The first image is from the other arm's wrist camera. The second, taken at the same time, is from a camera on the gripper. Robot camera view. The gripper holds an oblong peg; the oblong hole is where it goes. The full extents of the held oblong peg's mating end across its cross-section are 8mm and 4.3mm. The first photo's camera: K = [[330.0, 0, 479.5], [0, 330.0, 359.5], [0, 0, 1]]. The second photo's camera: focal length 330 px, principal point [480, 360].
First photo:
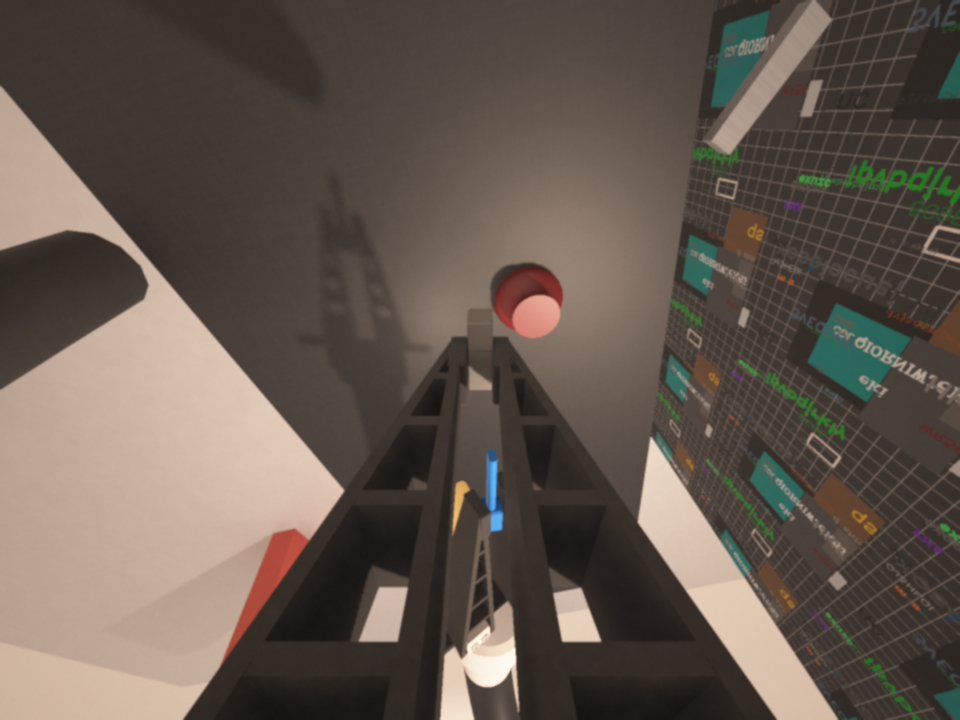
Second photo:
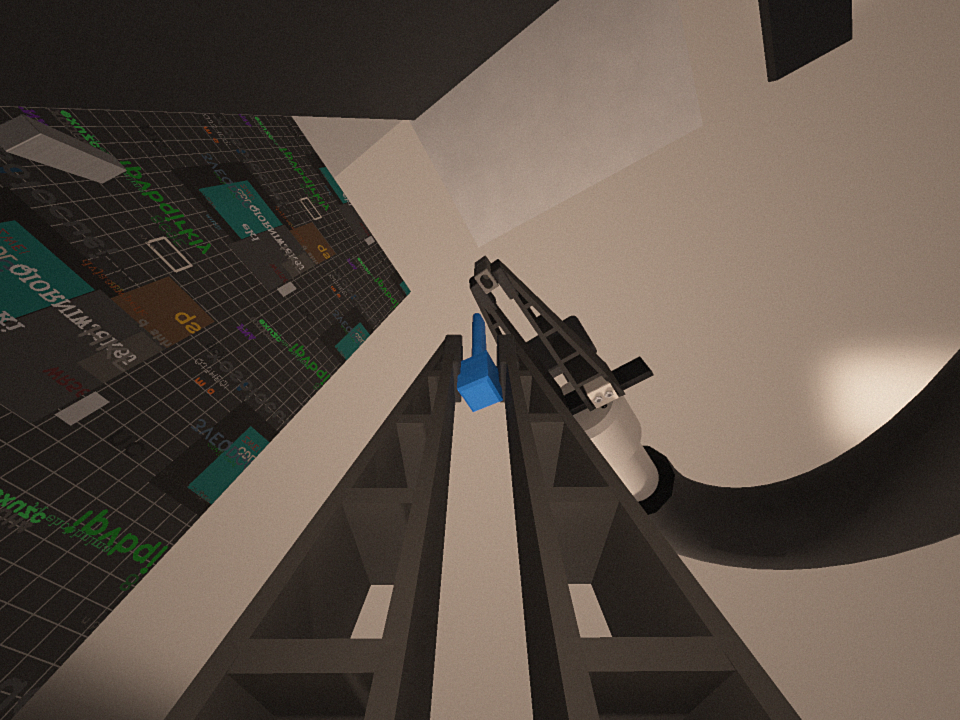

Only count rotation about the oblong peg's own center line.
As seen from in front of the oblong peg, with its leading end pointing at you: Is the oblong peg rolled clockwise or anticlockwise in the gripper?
clockwise
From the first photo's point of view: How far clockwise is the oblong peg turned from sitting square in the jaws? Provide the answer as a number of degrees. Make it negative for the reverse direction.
27
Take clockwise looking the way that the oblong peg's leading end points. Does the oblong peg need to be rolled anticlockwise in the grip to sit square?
no
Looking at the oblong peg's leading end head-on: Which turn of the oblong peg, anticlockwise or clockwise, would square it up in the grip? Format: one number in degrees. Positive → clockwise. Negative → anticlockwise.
-27
